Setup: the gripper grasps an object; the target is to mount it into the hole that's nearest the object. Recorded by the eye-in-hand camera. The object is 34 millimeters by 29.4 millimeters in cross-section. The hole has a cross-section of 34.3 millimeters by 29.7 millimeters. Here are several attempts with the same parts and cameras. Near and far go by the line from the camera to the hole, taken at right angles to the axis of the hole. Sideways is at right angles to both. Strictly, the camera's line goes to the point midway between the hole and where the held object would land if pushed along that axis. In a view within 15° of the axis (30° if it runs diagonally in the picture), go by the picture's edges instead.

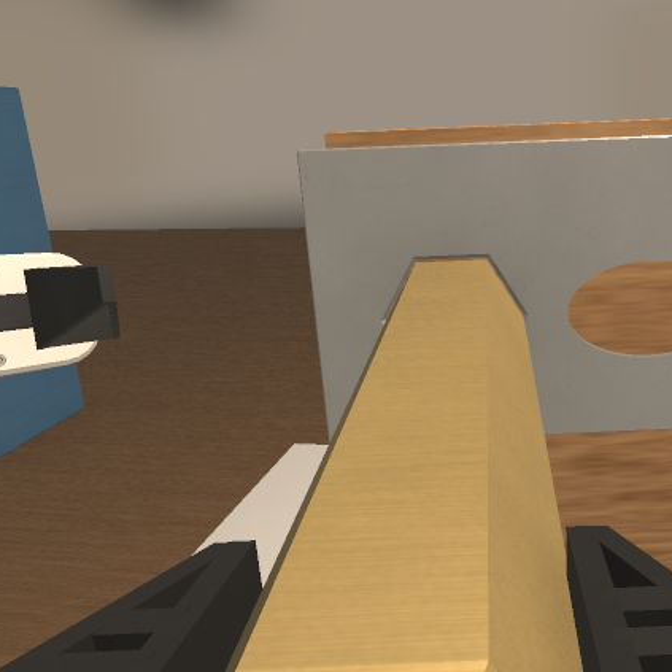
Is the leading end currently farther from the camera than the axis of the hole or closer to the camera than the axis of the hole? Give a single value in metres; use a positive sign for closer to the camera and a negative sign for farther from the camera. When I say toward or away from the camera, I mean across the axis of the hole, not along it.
0.0000

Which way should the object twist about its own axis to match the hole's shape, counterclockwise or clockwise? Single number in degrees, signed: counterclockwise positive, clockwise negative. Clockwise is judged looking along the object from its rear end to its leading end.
0

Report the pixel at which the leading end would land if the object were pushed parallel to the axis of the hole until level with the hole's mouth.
(454, 317)

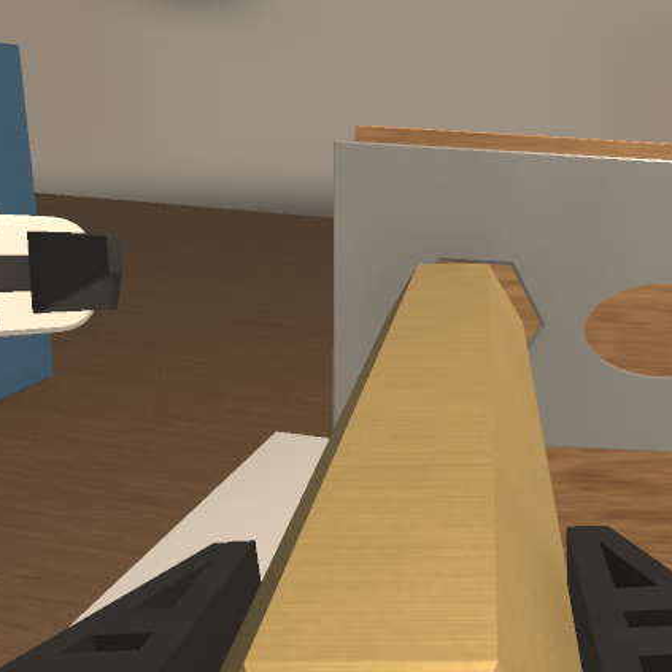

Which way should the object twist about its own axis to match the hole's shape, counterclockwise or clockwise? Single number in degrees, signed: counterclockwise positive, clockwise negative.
-3

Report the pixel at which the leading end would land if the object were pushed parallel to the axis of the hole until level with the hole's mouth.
(454, 320)

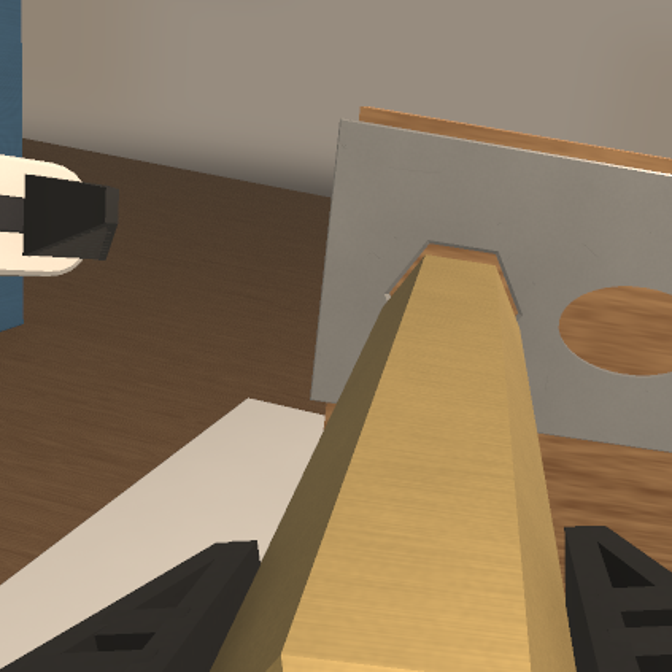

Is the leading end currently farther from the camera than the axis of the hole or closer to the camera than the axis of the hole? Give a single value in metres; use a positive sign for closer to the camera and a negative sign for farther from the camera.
-0.0001

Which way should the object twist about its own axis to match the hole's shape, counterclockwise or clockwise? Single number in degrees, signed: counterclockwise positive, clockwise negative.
0

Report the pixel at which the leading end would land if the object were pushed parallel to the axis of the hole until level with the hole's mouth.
(453, 304)

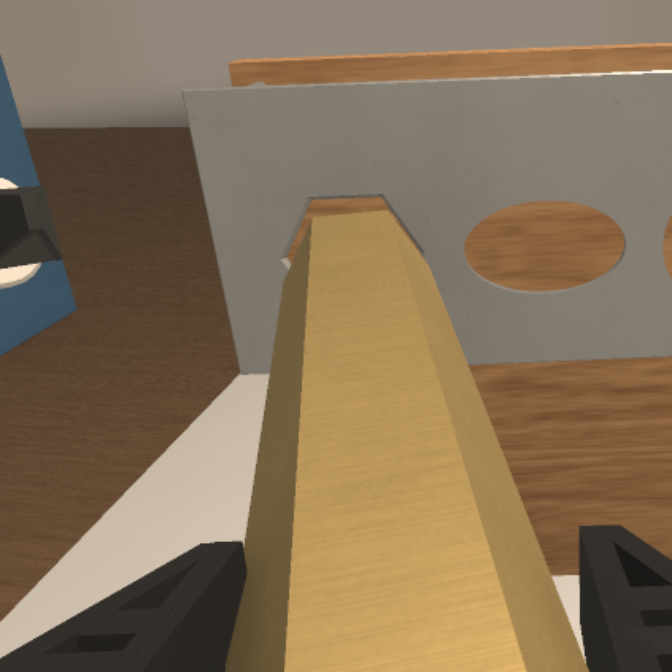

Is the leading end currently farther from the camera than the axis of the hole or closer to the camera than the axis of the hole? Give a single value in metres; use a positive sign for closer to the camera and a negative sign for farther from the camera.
+0.0016

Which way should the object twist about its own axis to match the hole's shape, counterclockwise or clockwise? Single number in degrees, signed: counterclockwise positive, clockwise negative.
0

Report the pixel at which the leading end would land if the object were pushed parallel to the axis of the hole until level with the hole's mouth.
(364, 255)

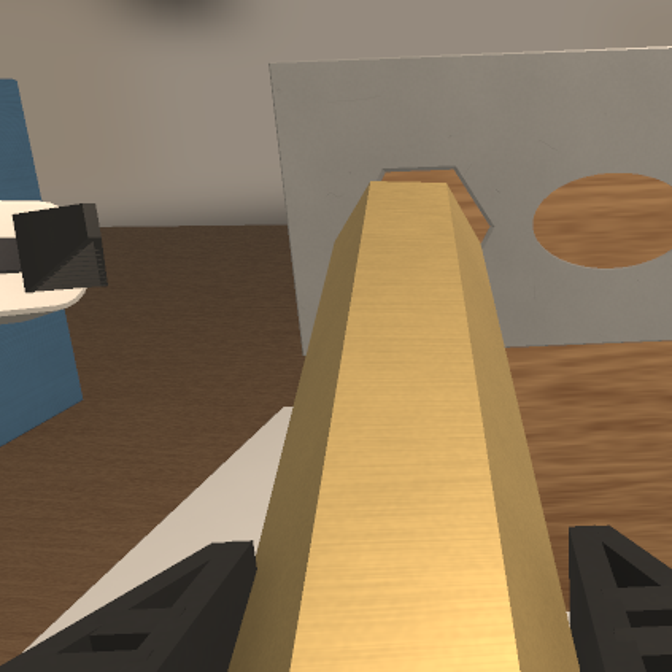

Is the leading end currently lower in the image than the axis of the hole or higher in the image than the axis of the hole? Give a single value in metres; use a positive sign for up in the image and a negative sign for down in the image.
-0.0001

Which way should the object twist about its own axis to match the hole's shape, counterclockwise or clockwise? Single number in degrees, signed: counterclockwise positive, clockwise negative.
+5

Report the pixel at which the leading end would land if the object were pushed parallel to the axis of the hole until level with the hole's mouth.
(414, 230)

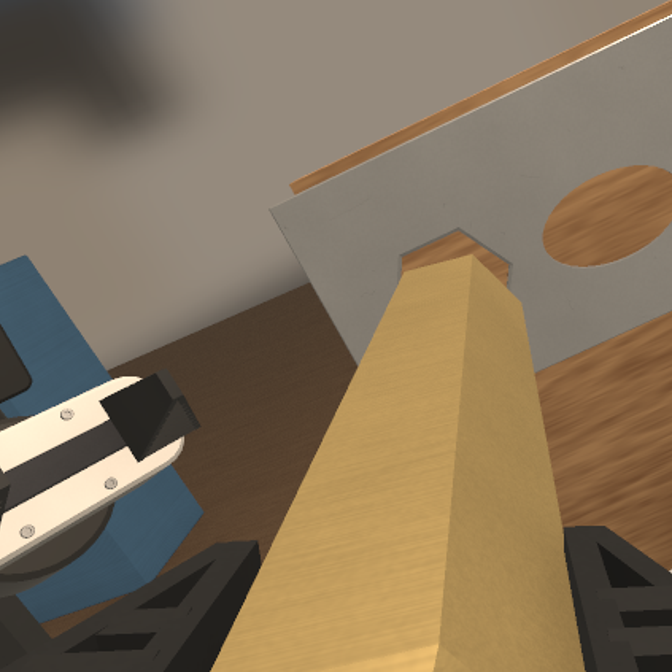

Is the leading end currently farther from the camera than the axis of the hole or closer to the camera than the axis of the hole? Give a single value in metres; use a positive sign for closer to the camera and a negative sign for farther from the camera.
0.0000

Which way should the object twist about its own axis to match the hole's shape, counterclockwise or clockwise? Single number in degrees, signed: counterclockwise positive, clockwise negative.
+10

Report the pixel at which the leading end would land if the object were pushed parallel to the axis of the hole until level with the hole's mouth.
(453, 291)

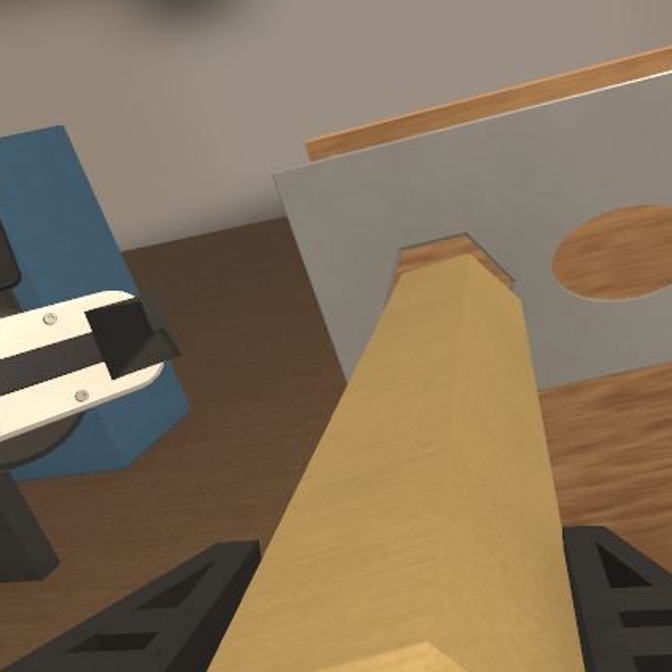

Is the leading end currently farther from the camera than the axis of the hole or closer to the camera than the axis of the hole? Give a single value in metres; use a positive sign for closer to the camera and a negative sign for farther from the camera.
-0.0003

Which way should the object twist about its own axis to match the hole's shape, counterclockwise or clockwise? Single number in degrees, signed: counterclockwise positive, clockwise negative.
-3

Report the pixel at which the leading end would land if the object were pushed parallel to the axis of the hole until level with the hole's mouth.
(458, 299)
